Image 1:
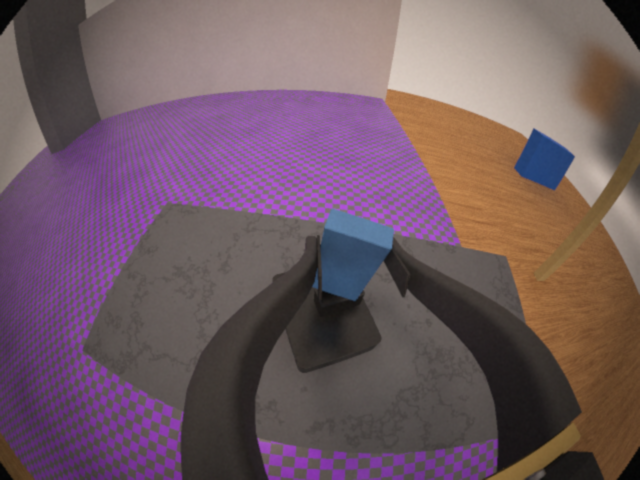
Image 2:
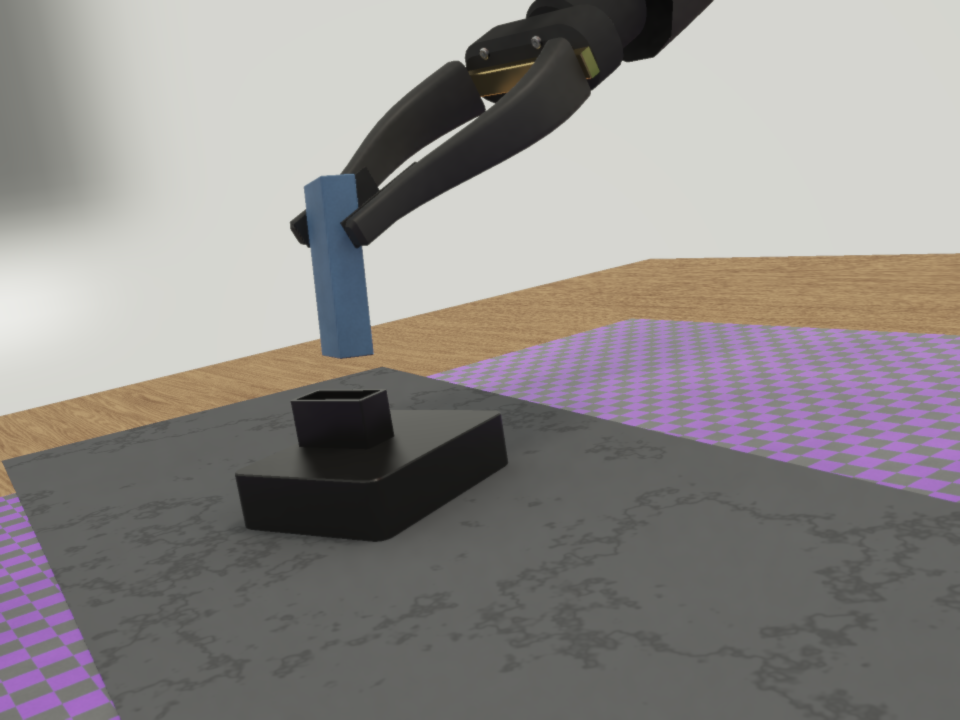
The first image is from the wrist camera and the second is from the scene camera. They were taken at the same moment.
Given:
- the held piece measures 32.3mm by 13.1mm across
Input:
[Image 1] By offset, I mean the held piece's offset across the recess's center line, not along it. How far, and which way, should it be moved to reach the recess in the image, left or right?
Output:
4.0 mm right
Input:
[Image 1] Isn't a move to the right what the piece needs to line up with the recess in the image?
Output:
Yes
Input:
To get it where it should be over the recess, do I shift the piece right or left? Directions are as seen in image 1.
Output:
right
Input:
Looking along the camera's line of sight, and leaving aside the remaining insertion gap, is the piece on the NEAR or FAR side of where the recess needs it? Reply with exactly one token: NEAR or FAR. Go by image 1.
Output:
NEAR
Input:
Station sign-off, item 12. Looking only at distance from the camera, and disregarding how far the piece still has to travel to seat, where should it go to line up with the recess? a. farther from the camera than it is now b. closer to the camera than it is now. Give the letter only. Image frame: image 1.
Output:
a
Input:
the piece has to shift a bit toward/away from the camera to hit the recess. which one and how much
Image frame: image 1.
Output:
away, 5.4 mm
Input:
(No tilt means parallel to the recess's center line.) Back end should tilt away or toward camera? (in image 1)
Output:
away
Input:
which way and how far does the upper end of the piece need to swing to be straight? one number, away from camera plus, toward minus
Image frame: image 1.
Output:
+5°
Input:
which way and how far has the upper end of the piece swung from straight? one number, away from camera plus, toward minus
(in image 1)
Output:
-5°
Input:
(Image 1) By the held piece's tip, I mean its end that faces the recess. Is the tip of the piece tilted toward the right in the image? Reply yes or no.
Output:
no
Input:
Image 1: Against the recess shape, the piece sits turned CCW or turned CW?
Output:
CW
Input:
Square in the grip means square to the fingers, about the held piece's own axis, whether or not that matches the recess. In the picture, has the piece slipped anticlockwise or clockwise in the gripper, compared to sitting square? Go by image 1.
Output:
clockwise
